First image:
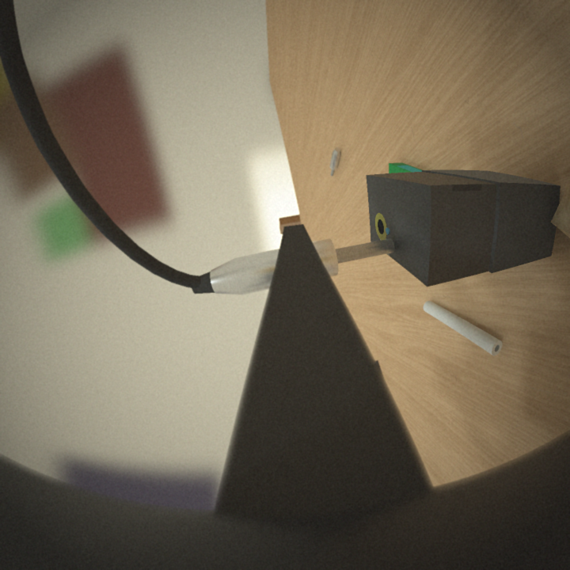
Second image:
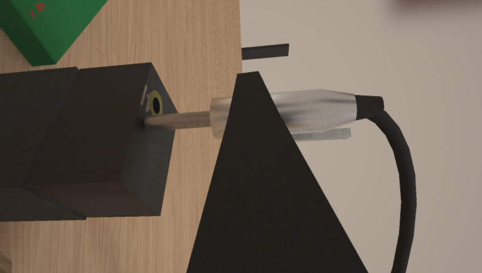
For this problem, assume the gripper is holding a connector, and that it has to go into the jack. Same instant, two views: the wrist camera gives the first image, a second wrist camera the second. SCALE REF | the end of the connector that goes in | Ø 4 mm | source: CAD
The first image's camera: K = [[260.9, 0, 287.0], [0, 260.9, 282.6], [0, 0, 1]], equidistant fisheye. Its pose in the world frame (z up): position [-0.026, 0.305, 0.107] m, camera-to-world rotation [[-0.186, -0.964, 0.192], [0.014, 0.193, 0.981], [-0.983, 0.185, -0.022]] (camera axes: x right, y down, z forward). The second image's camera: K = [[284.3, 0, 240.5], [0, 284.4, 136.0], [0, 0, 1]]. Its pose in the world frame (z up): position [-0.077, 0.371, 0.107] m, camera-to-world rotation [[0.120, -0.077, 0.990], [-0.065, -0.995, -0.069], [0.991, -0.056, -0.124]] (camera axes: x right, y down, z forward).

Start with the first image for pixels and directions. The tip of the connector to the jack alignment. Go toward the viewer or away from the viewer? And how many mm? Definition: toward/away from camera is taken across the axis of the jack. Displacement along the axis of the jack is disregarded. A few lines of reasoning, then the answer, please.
The first image: tip at [393, 245], jack at [380, 226]
The second image: tip at [145, 123], jack at [156, 105]
Let g be the gap along the axis, d the offset away from the first image's camera, and s the offset downward in the first image
s ≈ 5.9 mm
In the first image it looks -2.7 mm out along the axis: 0.92 g + 0.4 d - 0.02 s = -2.7
In the second image it looks 4.3 mm across the axis (down is positive): -0.93 d - 0.36 s = 4.3
Solving: g = 0.2 mm, d = -6.9 mm
Answer: 6.9 mm away
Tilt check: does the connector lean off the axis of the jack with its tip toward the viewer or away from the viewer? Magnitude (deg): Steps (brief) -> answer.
If it were straight, the connector would be seen about 64° from end-on
It's seen about 65° from end-on
Its tail end leans 65 - 64 = 1° away from the viewer, so its tip points toward the viewer
Answer: 1° toward
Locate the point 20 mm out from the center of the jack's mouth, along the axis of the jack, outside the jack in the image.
[317, 236]
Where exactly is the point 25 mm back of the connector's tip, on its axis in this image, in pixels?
[307, 262]
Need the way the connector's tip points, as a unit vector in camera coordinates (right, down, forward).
[0.98, -0.20, 0.01]
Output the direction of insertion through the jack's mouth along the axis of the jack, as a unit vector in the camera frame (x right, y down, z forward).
[0.98, -0.18, 0.02]
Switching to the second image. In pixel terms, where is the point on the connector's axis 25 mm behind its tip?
[243, 116]
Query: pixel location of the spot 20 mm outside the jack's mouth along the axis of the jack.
[226, 100]
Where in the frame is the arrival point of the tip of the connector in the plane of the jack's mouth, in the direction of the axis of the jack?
[145, 123]
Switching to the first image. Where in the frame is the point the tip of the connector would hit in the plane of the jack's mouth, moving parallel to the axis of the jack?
[393, 245]
